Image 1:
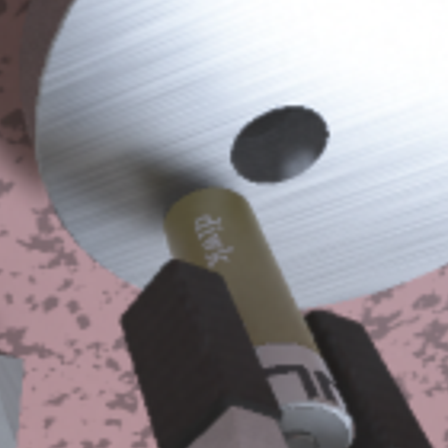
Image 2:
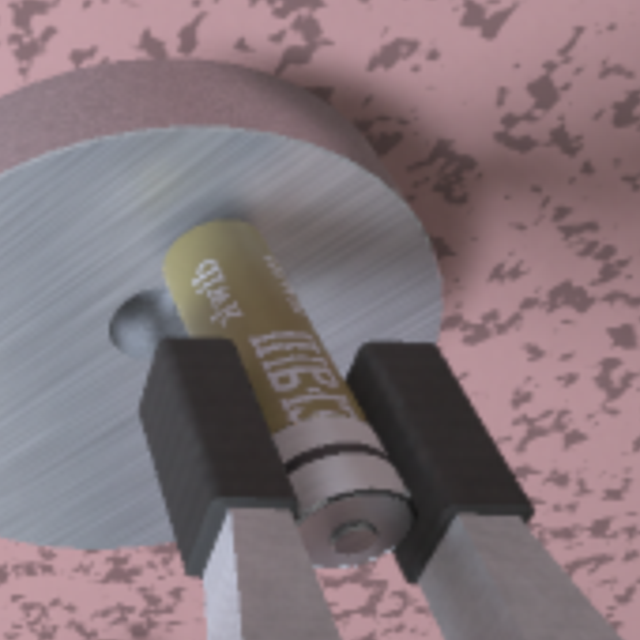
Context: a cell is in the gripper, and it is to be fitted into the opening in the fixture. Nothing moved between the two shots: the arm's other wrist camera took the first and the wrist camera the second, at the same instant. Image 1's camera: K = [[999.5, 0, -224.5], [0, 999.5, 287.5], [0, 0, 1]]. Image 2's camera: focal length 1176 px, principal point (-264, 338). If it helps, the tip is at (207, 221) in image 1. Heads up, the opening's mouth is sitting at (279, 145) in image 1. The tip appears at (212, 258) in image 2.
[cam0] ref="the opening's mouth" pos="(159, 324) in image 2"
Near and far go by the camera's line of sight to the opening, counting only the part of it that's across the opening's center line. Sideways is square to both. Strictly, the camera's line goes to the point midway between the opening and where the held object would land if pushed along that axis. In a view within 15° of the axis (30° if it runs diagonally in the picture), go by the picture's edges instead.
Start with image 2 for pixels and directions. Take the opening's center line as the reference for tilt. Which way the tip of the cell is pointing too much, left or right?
It points too much to the left.
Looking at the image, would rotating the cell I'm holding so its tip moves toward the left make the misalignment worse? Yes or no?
Yes
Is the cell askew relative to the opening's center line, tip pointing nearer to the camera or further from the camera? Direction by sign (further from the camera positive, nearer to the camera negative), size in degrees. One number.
-2
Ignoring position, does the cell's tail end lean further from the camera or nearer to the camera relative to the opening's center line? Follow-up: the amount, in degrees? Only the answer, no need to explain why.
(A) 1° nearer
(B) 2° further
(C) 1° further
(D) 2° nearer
B
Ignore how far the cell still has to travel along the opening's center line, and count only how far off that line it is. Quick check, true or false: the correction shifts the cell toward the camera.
False
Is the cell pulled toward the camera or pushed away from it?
pulled
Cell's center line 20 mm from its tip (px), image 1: (237, 296)
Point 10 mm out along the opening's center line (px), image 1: (300, 180)
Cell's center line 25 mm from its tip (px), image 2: (273, 378)
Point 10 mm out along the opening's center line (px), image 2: (173, 368)
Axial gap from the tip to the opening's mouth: 3.1 mm
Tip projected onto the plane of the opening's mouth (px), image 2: (207, 244)
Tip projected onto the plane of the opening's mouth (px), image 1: (202, 210)
